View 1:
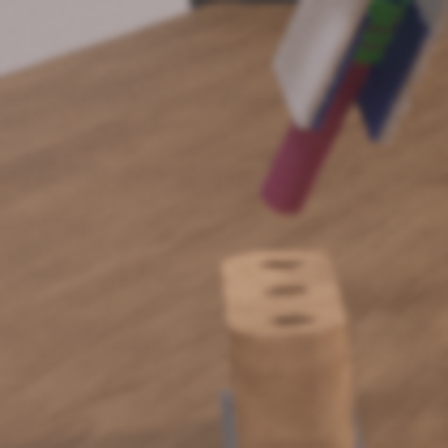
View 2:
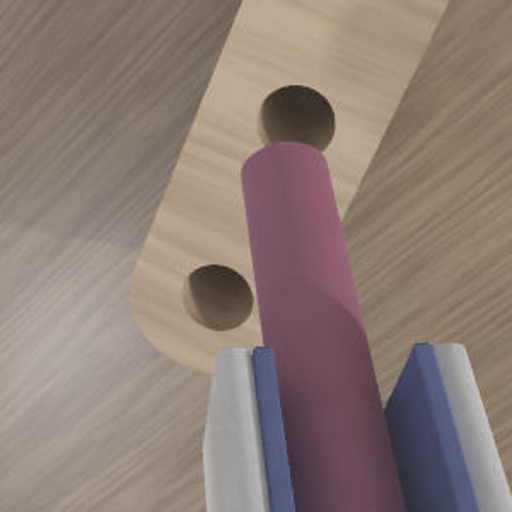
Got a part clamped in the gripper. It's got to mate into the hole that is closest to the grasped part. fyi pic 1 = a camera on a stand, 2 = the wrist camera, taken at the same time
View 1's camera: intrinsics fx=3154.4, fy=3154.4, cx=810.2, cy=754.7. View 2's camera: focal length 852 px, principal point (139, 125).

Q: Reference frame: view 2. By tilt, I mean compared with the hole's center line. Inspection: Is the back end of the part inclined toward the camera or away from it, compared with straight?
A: The back end is inclined 28° away from the camera.
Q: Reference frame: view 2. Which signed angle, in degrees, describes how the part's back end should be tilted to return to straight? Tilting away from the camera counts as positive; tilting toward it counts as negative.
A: -28°
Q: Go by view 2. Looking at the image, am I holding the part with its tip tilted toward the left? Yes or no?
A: Yes
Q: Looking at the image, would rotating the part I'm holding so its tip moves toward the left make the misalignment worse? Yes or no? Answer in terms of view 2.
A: Yes
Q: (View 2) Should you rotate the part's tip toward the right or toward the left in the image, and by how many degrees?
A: Toward the right, 21°
